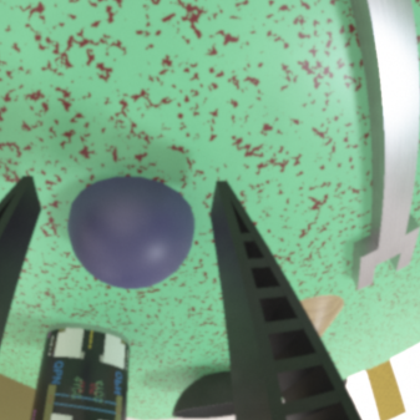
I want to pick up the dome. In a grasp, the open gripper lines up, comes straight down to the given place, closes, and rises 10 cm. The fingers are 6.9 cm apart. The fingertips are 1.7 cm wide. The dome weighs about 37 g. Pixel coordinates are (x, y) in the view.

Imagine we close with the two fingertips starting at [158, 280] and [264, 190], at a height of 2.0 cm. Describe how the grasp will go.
A finger hits the dome on the way in.
